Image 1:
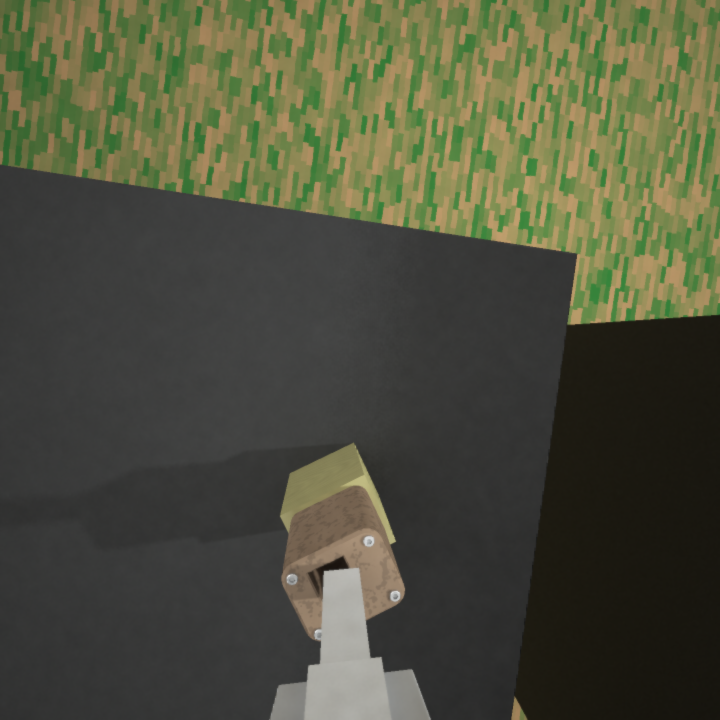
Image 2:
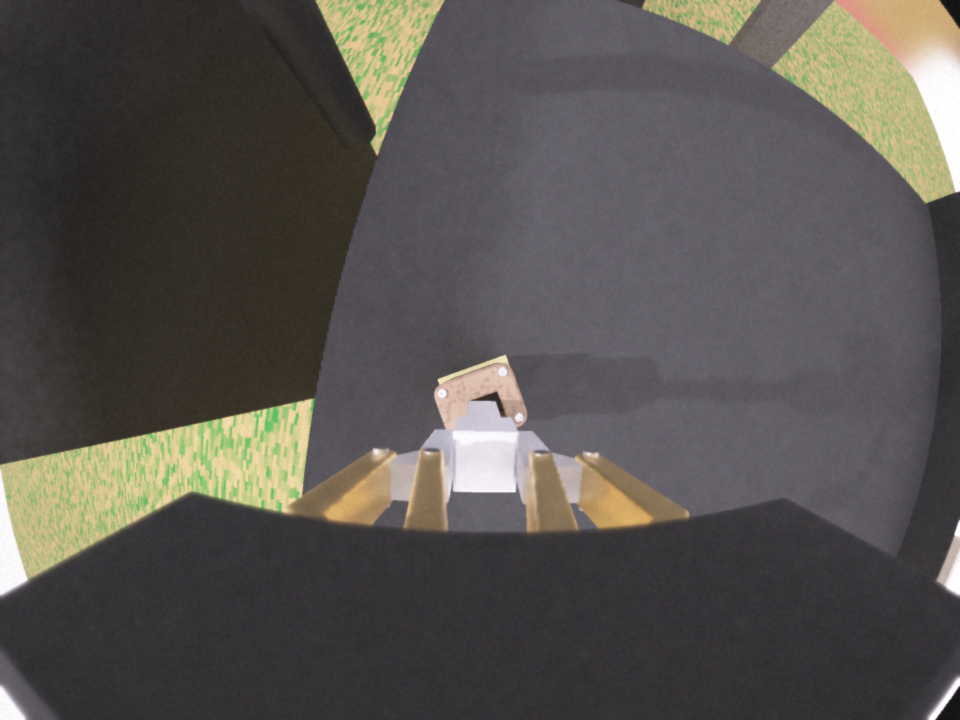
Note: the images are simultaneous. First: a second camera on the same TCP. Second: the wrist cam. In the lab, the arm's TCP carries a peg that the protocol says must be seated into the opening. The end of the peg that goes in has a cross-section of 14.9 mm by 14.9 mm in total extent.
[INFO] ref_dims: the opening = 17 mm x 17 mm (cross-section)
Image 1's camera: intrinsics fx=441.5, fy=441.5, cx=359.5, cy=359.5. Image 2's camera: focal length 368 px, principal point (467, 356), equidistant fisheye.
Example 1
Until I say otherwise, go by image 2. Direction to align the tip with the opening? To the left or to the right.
right
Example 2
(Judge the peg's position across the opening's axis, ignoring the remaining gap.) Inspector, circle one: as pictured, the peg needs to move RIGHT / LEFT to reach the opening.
Right
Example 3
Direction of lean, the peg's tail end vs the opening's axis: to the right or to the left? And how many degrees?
1° right
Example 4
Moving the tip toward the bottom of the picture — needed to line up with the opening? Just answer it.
no
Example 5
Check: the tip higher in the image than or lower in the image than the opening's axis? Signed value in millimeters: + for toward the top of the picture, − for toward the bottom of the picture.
-1.5
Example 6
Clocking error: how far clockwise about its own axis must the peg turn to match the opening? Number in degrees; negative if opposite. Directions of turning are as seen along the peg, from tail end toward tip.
-21
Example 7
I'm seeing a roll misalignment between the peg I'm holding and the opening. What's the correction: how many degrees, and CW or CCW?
21° CCW
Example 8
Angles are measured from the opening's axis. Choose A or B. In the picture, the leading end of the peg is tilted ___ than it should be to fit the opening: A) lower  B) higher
B
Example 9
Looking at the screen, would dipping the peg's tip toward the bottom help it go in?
Yes
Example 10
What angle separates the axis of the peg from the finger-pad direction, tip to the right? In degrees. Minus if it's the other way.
0
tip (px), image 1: (342, 586)
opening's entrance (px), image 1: (333, 582)
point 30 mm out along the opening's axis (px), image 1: (336, 626)
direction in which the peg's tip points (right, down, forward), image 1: [-0.06, 0.00, 1.00]
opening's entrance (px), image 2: (488, 409)
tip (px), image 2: (481, 414)
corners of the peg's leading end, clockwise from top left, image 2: (468, 400), (495, 401), (494, 427), (467, 427)
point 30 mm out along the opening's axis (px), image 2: (488, 418)
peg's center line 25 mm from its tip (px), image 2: (482, 423)
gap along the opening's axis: 7.3 mm
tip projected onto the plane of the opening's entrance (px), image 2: (481, 412)
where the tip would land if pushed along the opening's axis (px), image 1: (341, 577)
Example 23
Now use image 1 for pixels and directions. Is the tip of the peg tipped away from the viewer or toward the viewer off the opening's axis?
away
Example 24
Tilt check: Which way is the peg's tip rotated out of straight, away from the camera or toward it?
The tip is rotated 2° away from the camera.
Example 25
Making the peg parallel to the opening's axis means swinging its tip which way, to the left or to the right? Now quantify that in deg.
1° left
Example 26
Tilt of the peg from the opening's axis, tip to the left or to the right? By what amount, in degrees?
1° right
